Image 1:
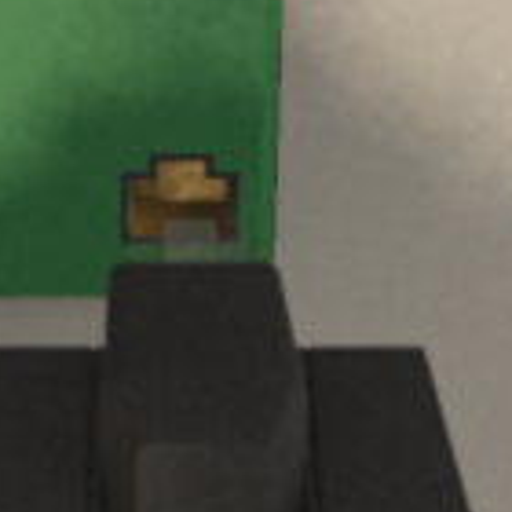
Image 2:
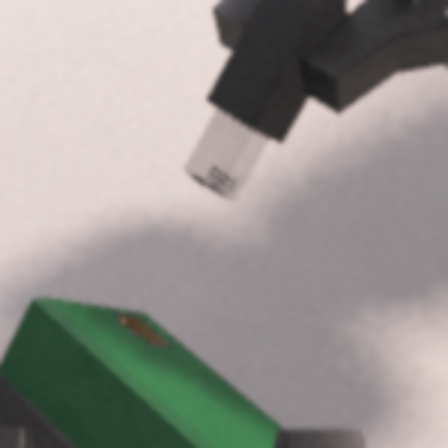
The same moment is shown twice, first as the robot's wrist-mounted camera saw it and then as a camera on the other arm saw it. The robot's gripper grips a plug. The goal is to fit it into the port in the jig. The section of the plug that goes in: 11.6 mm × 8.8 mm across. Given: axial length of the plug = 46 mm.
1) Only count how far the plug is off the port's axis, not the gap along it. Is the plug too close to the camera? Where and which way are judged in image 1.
Yes.
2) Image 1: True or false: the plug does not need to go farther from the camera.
False
